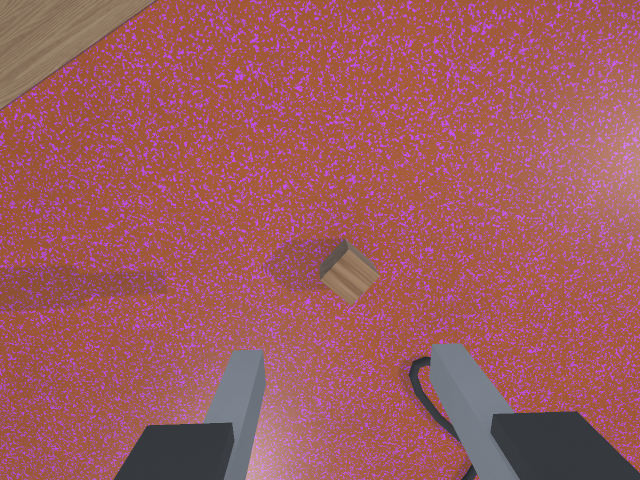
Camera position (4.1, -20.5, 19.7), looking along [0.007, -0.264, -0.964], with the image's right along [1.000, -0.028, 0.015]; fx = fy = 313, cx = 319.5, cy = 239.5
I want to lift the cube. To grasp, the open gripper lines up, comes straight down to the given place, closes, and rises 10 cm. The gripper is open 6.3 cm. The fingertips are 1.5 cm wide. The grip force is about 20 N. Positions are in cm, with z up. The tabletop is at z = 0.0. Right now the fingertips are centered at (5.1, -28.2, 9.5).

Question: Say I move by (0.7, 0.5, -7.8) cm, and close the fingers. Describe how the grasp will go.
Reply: It's held firmly, and lifts cleanly.

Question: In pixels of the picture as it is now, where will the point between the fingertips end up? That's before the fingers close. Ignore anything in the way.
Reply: (346, 275)
